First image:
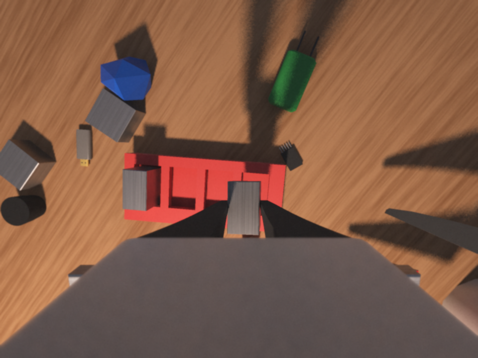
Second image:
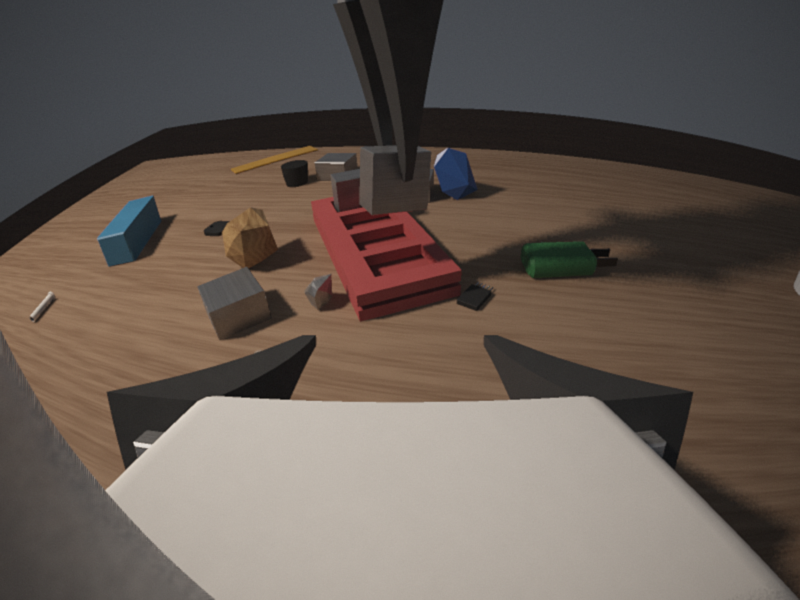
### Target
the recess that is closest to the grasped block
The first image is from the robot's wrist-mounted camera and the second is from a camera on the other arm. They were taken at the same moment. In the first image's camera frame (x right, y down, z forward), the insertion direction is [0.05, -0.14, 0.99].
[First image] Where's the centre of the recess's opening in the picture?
(254, 194)
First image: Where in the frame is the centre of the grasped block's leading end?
(247, 202)
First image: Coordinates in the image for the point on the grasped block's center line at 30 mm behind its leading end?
(243, 207)
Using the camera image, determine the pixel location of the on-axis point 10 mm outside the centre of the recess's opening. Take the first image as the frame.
(253, 196)
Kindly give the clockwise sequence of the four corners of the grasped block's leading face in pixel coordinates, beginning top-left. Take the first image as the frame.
(235, 181), (260, 181), (260, 224), (235, 223)
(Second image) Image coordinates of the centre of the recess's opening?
(399, 259)
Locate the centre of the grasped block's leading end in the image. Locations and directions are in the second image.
(393, 207)
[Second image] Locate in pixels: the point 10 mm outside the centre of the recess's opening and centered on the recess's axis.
(398, 245)
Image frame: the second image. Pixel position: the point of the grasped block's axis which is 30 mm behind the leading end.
(395, 157)
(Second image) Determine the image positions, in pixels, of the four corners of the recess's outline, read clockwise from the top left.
(362, 256), (421, 243), (437, 262), (374, 277)
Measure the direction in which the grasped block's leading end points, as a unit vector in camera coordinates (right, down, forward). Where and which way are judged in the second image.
[-0.04, 0.86, 0.50]
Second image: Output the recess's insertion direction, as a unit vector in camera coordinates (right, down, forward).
[0.05, 0.81, 0.59]
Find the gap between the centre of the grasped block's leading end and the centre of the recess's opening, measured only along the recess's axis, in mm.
33.4 mm
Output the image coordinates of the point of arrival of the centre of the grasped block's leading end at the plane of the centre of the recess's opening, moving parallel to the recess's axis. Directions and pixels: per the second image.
(396, 256)
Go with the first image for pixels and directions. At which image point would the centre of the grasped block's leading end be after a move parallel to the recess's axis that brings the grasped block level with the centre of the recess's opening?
(248, 194)
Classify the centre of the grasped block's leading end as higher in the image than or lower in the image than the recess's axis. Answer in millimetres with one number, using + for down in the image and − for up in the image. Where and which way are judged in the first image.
0.0
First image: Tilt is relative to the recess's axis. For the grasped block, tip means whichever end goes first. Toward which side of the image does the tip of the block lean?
Right
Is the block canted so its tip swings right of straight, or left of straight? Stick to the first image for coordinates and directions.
Right
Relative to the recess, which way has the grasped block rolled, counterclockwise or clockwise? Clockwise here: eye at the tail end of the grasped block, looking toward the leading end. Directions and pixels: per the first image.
Counterclockwise
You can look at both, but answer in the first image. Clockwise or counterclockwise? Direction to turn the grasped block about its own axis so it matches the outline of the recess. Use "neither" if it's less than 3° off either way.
Clockwise
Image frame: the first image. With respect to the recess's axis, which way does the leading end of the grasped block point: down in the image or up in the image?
Down
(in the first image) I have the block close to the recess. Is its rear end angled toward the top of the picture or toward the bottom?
Top
